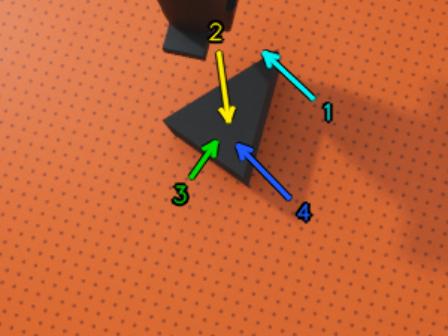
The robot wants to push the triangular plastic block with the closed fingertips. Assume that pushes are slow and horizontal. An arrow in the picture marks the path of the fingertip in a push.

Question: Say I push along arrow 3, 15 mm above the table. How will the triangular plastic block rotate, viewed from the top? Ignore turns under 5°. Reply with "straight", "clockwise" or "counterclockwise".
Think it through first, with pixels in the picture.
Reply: The push goes from (191, 177) to (215, 142).
In the picture, it goes mostly up.
The center of mass is at (231, 122).
The push's line passes through the center of mass.
Pushing up, through the center of mass, slides it with almost no turn.
Answer: straight
